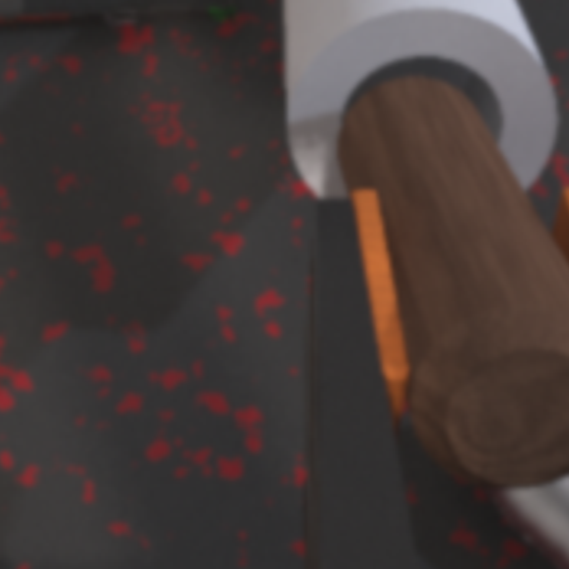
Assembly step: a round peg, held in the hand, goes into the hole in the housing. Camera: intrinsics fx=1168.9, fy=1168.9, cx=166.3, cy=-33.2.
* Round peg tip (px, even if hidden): [407, 137]
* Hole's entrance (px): [420, 126]
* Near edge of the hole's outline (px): [406, 57]
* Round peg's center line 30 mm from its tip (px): [496, 346]
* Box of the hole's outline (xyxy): [340, 56, 502, 192]
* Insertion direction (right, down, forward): [0.08, -0.41, 0.91]
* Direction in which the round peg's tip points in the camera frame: [0.01, -0.29, 0.96]
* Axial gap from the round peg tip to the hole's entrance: 2 mm
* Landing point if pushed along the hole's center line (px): [405, 126]
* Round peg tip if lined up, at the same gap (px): [423, 136]
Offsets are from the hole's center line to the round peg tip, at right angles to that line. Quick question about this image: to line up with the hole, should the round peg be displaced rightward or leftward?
It should be displaced rightward.
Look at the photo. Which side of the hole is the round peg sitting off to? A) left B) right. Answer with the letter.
A
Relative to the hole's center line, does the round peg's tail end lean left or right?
Right
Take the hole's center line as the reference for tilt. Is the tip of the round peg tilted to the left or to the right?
The tip is tilted to the left.
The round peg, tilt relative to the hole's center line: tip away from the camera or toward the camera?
Away
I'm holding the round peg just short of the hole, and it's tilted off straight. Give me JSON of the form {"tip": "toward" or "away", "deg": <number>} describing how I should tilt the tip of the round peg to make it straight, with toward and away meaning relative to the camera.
{"tip": "toward", "deg": 6}
